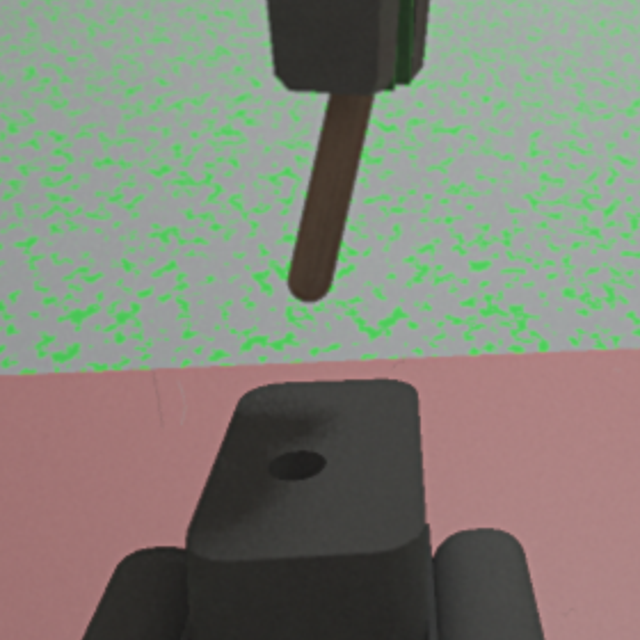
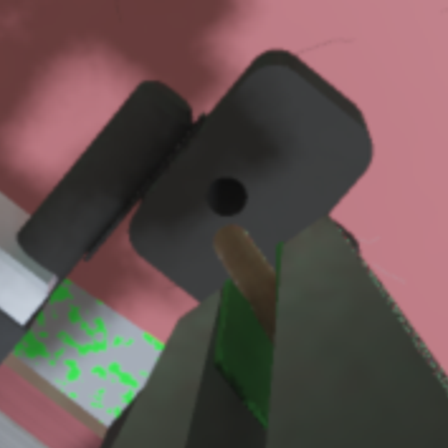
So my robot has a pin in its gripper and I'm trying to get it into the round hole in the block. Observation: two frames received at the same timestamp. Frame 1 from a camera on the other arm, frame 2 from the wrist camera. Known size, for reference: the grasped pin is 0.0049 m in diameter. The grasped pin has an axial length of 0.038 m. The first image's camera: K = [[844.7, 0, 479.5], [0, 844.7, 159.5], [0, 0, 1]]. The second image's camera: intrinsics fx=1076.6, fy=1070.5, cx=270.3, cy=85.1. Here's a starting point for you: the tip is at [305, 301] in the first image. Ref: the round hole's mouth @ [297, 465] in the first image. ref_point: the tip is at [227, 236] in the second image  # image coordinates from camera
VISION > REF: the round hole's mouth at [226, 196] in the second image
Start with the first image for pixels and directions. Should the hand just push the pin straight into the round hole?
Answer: No. Tilt the pin's tail end 14 degrees left and 7 degrees closer to the camera, pivoting on its tip. Shift the pin 1 mm left. Then push it straight in.
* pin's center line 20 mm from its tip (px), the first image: [346, 120]
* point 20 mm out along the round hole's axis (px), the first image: [291, 292]
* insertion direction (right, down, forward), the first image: [0.00, 0.98, 0.17]
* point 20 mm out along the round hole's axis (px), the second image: [217, 235]
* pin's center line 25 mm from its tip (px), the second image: [274, 306]
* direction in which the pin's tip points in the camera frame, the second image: [-0.25, -0.19, 0.95]
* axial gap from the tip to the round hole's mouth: 19 mm
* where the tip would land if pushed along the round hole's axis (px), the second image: [235, 200]
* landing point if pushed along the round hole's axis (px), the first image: [310, 462]

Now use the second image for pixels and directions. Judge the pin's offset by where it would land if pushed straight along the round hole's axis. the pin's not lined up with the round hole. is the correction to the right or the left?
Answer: to the left

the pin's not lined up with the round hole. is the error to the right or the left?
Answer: to the right

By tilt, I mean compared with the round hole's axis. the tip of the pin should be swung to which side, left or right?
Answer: right
